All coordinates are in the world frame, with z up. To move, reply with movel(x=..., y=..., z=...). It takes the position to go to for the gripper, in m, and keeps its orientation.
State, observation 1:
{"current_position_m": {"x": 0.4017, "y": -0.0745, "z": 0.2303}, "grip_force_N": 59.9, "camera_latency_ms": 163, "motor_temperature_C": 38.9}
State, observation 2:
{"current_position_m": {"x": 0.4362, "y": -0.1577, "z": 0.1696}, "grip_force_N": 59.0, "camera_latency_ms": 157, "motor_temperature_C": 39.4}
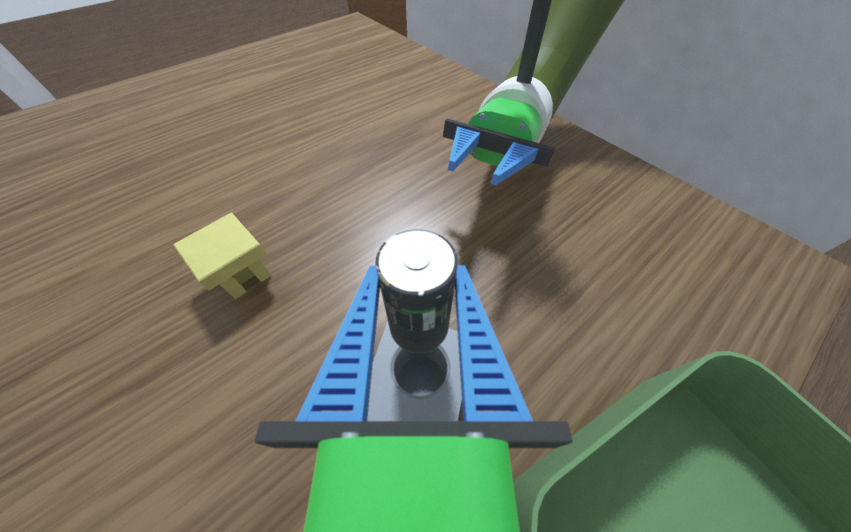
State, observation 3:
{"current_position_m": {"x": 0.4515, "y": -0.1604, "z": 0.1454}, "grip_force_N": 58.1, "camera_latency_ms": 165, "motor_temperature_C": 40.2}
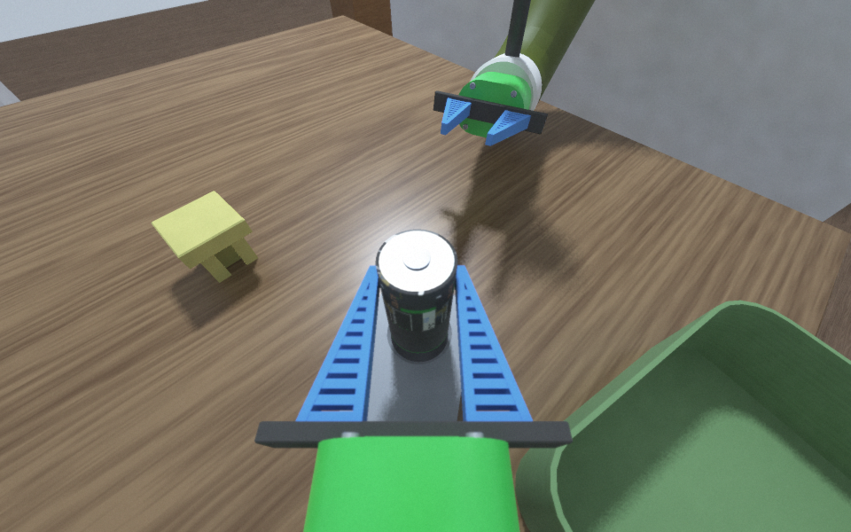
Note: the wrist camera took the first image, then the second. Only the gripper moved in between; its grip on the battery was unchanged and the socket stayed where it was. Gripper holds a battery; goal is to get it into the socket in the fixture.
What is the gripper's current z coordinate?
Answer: 0.1454

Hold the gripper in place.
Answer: movel(x=0.4515, y=-0.1604, z=0.1454)
